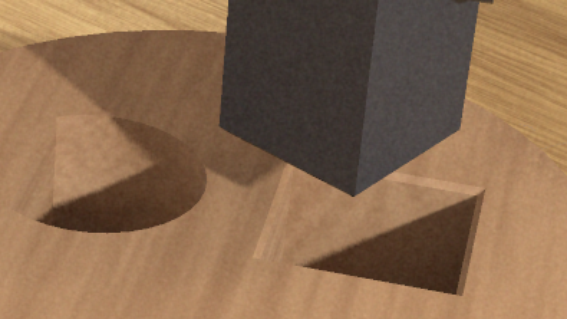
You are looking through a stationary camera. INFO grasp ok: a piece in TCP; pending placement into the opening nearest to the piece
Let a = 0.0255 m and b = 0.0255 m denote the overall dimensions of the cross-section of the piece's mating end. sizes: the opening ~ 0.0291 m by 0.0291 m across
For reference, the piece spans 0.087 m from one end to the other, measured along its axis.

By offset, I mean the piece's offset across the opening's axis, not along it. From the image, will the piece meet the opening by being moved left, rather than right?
No
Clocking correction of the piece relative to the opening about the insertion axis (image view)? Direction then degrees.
CCW 29 deg
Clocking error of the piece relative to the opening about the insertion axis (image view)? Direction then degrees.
CW 29 deg
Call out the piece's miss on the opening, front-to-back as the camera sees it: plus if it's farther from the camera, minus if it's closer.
+3 mm
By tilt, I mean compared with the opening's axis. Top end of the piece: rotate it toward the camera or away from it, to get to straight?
Away
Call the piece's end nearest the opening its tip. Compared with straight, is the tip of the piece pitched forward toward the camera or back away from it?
The tip is pitched back away from the camera.
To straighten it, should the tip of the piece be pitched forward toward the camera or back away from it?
The tip should be pitched forward toward the camera.
